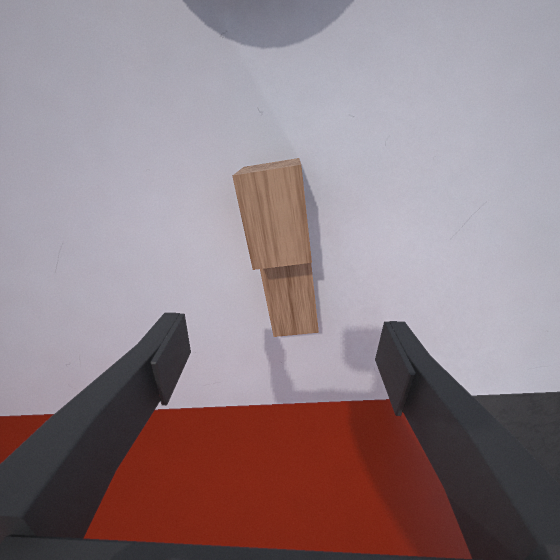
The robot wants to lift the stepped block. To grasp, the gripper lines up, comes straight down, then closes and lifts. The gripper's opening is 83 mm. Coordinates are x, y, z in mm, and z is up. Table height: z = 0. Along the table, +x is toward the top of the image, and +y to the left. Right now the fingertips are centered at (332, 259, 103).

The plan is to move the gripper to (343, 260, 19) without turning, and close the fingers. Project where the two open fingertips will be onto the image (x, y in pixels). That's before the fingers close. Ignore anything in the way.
(223, 242) and (345, 246)

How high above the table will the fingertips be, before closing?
19 mm

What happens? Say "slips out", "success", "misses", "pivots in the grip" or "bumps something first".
success

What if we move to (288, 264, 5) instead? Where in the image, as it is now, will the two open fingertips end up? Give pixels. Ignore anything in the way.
(229, 299) and (330, 303)
